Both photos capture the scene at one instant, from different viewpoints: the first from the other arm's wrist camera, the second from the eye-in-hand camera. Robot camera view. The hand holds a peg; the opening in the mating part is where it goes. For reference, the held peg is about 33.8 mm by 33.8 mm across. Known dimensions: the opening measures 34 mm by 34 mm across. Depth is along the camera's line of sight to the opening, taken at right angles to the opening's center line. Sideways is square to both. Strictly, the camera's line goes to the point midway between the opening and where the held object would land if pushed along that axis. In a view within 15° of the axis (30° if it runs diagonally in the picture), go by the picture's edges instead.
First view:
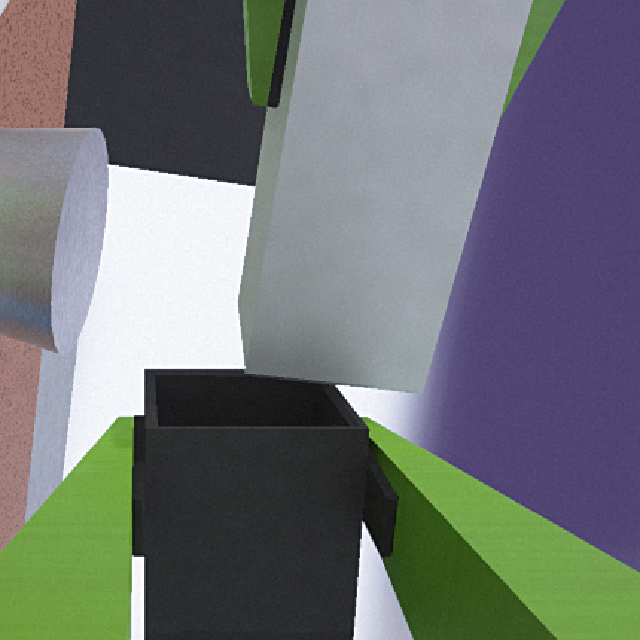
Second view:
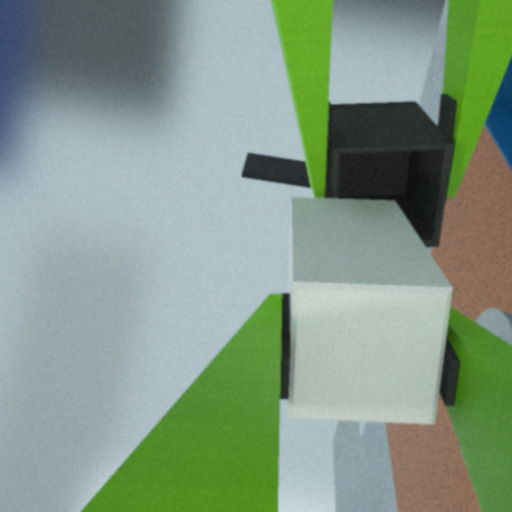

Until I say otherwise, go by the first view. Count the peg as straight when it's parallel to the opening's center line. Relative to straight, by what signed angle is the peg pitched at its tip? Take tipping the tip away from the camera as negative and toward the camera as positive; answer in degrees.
-11°

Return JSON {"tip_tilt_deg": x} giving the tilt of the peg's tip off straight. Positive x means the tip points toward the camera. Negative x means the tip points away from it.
{"tip_tilt_deg": -11}

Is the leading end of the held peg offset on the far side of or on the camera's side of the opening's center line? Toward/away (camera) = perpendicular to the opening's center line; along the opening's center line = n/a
Far side

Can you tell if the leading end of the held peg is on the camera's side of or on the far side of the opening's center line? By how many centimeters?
1.65 cm to the far side

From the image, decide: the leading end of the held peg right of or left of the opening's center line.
Right

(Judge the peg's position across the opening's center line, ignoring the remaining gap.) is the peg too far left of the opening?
no

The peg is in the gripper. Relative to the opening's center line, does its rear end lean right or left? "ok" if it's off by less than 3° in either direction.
Right

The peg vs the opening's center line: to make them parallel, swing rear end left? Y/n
Yes

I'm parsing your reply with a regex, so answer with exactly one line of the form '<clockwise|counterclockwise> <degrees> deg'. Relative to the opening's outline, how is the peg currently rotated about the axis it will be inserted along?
clockwise 3 deg
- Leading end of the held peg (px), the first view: [320, 348]
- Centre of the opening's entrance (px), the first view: [244, 395]
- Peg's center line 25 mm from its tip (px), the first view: [344, 233]
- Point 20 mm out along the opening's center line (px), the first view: [247, 293]
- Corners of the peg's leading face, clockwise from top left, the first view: [242, 309], [380, 324], [413, 393], [250, 375]
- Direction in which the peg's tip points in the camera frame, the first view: [-0.09, 0.89, 0.45]
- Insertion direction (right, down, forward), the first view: [0.00, 0.97, 0.25]
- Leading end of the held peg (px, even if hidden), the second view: [339, 246]
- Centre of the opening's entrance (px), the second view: [389, 200]
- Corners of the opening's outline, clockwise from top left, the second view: [341, 155], [445, 151], [433, 241], [337, 246]
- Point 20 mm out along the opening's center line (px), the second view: [404, 229]
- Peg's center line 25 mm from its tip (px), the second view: [346, 273]
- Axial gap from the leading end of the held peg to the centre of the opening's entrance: 0.59 cm
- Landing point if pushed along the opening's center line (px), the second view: [336, 238]
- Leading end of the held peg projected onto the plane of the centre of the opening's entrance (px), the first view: [319, 375]
